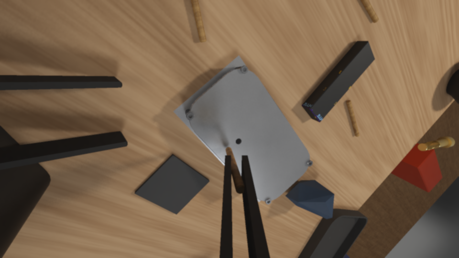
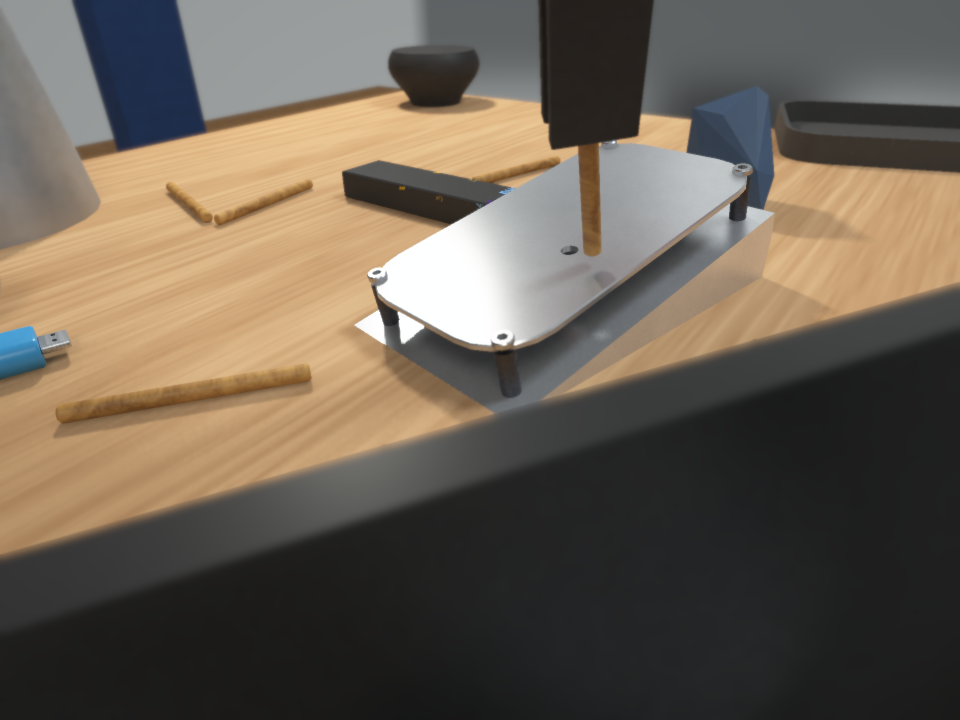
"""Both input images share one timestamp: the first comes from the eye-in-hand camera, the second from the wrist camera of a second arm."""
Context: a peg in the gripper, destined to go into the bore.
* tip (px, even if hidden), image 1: x=228, y=149
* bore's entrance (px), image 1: x=238, y=141
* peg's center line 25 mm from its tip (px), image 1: x=232, y=163
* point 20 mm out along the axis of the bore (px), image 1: x=248, y=150
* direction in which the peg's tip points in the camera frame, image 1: [-0.10, -0.23, 0.97]
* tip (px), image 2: x=592, y=252
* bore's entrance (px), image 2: x=569, y=250
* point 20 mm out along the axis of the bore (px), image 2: x=563, y=178
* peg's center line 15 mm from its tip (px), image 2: x=590, y=202
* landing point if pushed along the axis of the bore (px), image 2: x=593, y=264
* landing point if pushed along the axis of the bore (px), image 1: x=227, y=148
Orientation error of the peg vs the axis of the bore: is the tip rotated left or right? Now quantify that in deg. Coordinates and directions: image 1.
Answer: 10 degrees right
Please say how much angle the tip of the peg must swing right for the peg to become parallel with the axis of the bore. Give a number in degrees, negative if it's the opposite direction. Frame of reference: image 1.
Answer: -10
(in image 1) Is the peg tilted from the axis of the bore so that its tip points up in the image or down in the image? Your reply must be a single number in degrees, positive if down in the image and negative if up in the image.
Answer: 1
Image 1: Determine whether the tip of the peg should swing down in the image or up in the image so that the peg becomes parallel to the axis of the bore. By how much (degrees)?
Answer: 1 degree up
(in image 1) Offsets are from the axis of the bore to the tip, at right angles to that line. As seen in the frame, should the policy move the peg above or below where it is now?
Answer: Above
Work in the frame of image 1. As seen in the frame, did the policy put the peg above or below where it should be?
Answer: Below
